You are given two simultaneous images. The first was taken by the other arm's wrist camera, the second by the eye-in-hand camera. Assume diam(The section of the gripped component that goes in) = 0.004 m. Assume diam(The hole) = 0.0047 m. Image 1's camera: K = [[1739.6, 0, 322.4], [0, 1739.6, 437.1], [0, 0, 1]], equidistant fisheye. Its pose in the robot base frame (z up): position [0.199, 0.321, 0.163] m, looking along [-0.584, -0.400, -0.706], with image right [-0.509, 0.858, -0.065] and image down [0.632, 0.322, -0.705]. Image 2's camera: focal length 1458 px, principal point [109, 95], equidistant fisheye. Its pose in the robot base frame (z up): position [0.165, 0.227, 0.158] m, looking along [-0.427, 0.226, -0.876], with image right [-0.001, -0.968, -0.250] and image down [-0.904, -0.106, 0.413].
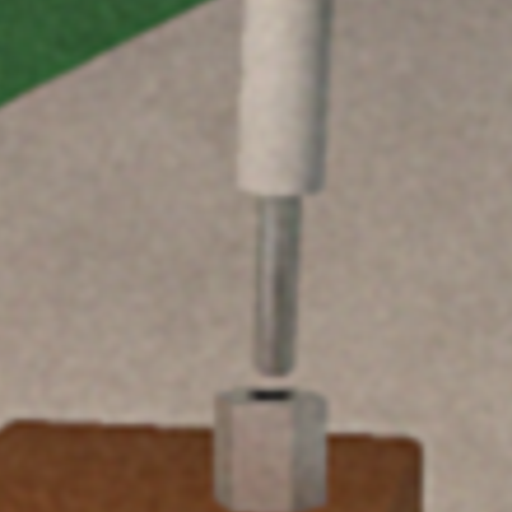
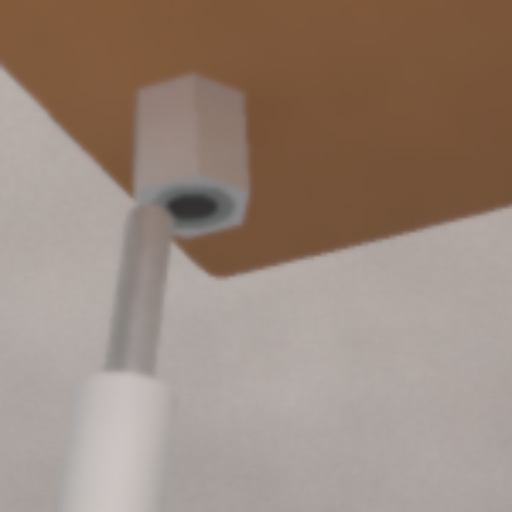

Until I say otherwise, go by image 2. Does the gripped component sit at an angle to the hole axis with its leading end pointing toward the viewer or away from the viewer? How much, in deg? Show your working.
If it were straight, the gripped component would be seen about 60° from end-on
It's seen about 53° from end-on
Its tail end leans 60 - 53 = 7° toward the viewer, so its leading end points away from the viewer
=> 7 deg away
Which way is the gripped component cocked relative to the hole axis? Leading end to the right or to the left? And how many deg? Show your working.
Leading end at [150, 213]
20 mm back along its center line: [122, 420]
If it were straight, that would be at [154, 434]
The difference has a component of 30.4 px to the left
At about 12.94 px/mm, that's 30.4 / 12.94 = 2.3 mm
Its tail end leans asin(2.3 / 20) = 7° that way, so its leading end points to the right
=> 7 deg right
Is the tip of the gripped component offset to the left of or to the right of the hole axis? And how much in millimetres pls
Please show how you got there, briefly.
Leading end at [150, 213], hole at [191, 207]
Gap along the axis ≈ 3.4 mm
Pushed straight in, it lands at [150, 179]
Its miss has a component of 40.8 px to the left
Scale that way ≈ 11.47 px/mm
Offset = 40.8 / 11.47 = 3.6 mm
=> 3.6 mm left
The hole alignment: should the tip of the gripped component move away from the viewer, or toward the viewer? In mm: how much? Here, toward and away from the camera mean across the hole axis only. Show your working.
Image 2: leading end at [150, 213], hole at [191, 207]
Image 1: leading end at [273, 372], hole at [270, 395]
Let g be the gap along the axis, d the offset away from image 2's camera, and s the offset to the right in image 2
s ≈ -3.6 mm
In image 2 it looks 0.4 mm out along the axis: 0.86 g + 0.51 d + 0.01 s = 0.4
In image 1 it looks 0.2 mm across the axis (right is positive): 0.56 d - 0.83 s = 0.2
Solving: g = 3.5 mm, d = -5.0 mm
=> 5.0 mm away
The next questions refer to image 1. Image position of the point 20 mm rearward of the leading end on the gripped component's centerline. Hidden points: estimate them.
[282, 164]
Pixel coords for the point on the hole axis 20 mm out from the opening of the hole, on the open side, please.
[272, 190]
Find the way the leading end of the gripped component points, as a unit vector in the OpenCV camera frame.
[-0.05, 0.93, 0.37]
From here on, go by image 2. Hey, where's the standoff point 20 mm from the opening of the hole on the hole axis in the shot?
[198, 416]
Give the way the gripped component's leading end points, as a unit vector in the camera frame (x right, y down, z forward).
[0.12, -0.74, 0.66]
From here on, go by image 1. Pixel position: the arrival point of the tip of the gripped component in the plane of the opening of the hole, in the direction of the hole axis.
[273, 408]
